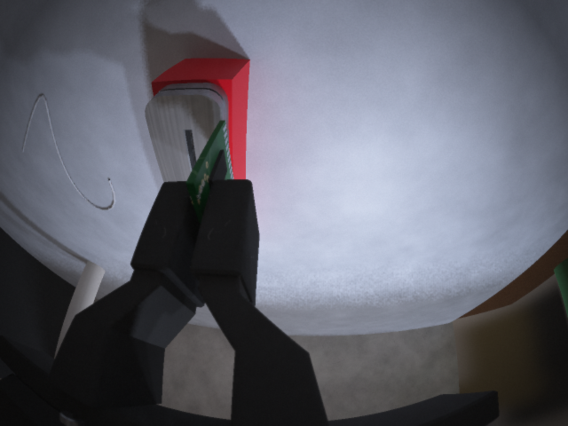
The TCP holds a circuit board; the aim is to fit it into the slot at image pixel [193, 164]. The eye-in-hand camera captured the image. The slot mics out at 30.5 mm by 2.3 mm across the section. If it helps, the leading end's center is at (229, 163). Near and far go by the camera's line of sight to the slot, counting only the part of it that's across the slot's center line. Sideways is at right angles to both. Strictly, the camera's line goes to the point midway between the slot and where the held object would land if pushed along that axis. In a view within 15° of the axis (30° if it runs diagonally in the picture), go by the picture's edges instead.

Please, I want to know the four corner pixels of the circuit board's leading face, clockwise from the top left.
(220, 120), (225, 119), (237, 199), (233, 199)

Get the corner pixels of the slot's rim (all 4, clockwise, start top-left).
(184, 130), (190, 130), (201, 192), (196, 192)

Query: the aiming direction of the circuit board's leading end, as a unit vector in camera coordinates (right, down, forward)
[-0.02, -0.69, 0.72]

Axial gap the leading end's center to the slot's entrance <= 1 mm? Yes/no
No

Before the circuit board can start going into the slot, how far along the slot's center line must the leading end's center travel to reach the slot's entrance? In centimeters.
0.87 cm

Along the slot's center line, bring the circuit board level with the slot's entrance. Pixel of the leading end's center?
(233, 147)

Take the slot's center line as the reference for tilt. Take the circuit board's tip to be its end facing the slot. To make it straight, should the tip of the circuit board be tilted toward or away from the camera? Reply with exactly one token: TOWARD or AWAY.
TOWARD

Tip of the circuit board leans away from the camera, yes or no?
Yes

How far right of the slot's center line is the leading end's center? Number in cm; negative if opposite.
1.18

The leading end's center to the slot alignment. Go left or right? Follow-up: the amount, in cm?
1.18 cm left

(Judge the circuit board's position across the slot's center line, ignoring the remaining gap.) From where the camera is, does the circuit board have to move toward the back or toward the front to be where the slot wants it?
back

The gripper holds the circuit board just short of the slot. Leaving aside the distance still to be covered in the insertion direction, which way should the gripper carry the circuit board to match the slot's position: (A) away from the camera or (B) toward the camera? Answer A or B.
A

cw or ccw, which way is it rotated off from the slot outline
ccw

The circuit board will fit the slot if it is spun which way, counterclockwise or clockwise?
clockwise

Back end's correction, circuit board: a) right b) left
a

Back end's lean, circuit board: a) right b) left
b
